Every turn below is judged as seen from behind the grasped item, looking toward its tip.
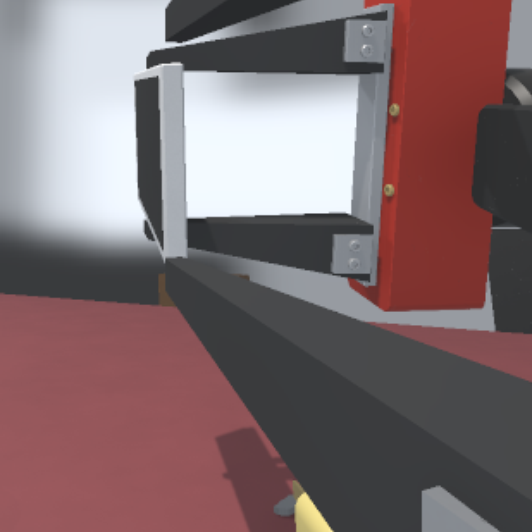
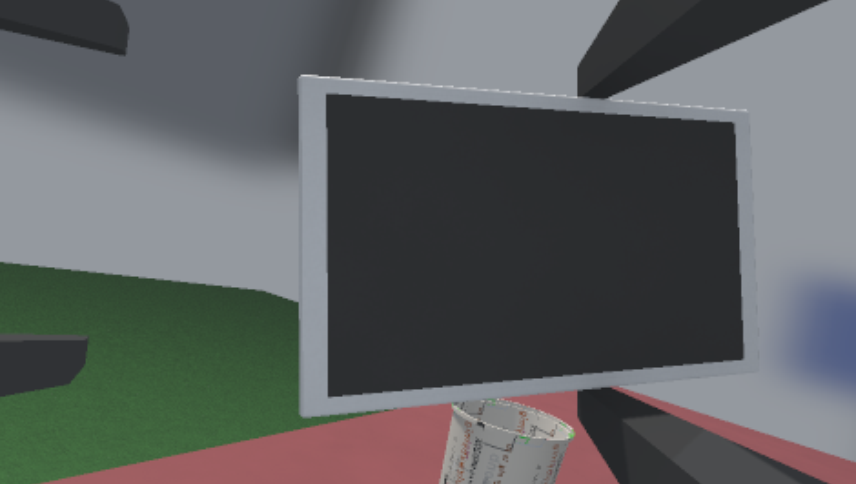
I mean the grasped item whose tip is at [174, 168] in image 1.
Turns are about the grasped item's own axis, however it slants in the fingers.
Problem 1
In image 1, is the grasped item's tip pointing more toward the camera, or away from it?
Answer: Toward
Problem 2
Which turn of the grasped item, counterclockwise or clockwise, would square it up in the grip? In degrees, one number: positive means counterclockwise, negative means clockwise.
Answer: 2.8
